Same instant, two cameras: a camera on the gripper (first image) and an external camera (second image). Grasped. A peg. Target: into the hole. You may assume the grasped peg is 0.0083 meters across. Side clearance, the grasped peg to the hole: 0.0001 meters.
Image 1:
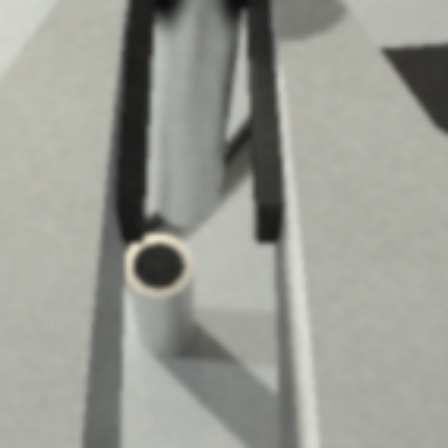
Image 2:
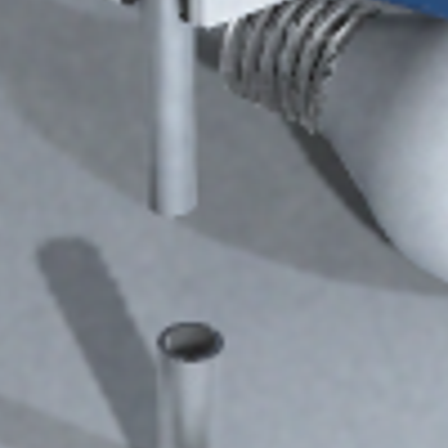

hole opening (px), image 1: [158, 265]
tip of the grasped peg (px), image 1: [186, 199]
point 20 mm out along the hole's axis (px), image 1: [152, 209]
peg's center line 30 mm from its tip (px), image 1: [195, 62]
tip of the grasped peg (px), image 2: [171, 202]
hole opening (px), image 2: [190, 341]
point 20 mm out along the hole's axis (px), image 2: [192, 244]
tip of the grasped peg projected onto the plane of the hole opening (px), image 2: [169, 329]
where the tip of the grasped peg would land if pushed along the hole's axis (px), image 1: [188, 273]

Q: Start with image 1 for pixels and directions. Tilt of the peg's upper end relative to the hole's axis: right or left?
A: right

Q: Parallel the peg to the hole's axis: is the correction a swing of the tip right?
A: yes

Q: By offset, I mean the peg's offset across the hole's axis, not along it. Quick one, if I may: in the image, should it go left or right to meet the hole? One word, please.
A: left

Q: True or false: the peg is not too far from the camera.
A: True
